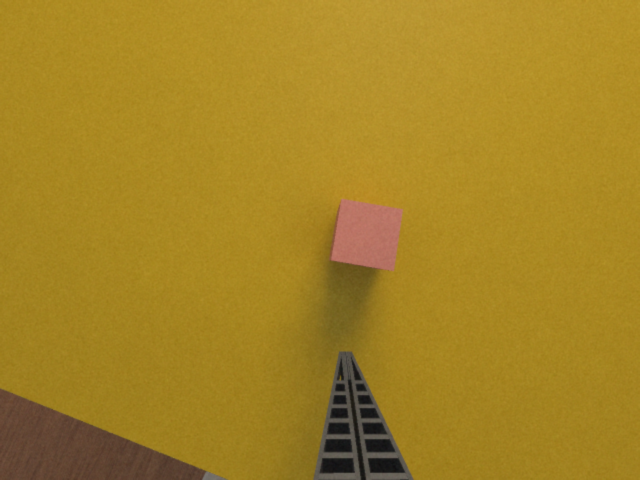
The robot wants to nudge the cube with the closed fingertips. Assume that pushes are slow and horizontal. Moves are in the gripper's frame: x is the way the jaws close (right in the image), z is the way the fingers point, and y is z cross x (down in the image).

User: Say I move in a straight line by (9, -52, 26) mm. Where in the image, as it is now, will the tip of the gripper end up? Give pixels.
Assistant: (358, 257)

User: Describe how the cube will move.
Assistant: It slides along with almost no turn.
